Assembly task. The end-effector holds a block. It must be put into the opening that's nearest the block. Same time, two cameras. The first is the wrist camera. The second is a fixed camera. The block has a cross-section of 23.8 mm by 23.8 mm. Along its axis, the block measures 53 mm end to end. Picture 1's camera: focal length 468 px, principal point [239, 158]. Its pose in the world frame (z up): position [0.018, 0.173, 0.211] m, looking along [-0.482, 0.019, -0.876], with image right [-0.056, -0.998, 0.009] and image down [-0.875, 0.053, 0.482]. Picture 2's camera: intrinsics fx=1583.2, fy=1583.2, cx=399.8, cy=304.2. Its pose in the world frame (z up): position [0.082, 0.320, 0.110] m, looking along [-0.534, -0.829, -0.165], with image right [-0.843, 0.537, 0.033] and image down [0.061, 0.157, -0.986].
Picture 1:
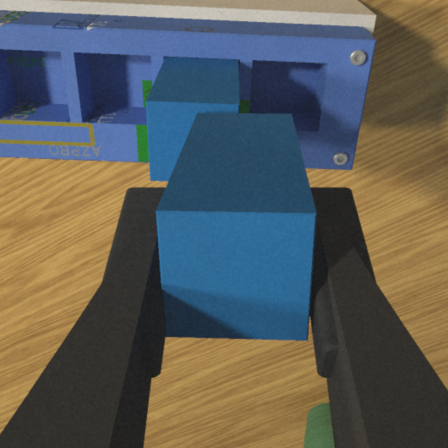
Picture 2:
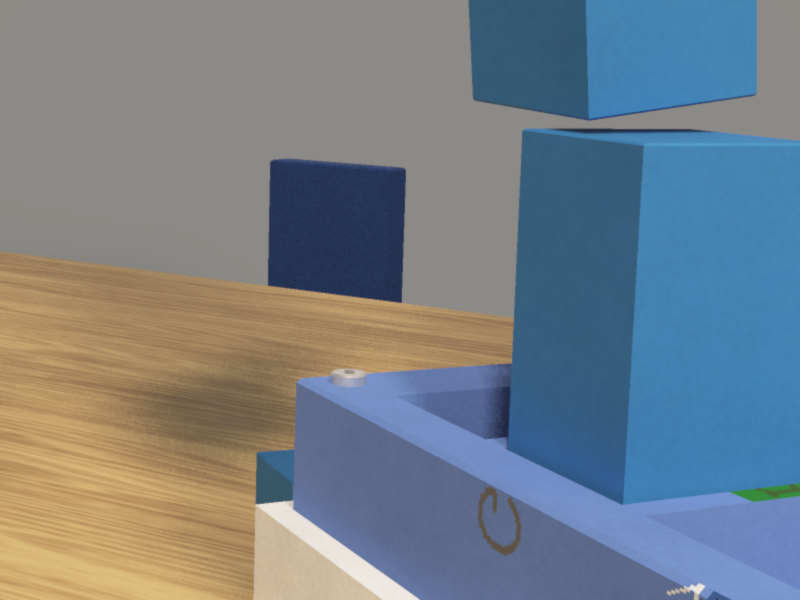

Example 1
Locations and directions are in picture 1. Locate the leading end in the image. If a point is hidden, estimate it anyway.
[244, 156]

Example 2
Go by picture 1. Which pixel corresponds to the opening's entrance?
[286, 97]

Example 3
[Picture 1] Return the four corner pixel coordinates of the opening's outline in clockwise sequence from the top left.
[252, 60], [328, 63], [318, 131], [248, 128]

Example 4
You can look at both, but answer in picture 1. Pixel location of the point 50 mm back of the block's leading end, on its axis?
[236, 268]

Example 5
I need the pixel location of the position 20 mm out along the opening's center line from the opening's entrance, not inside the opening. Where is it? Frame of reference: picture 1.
[293, 121]

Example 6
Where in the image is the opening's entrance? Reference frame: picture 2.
[520, 409]

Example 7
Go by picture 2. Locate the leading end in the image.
[611, 98]

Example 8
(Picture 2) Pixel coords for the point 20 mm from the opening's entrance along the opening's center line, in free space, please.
[527, 257]

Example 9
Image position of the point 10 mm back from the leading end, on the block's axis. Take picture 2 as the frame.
[609, 13]

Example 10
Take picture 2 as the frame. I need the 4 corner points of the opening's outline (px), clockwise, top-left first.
[394, 395], [551, 383], [654, 423], [485, 439]

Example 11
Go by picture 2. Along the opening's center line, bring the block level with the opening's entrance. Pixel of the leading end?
[593, 435]

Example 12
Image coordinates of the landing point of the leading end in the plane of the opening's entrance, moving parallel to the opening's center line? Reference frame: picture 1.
[241, 98]

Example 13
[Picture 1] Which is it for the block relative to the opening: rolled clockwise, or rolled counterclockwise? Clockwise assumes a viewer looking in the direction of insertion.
Counterclockwise

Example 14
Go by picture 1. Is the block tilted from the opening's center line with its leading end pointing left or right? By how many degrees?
Right, 1.2°

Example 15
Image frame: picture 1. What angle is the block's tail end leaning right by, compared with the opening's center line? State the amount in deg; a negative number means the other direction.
-1.2

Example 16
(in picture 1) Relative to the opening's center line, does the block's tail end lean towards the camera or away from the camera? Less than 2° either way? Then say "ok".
Towards

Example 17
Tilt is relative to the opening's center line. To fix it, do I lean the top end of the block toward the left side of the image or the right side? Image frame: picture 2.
Right side

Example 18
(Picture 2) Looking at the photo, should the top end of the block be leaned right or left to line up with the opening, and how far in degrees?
Right, 4.5°
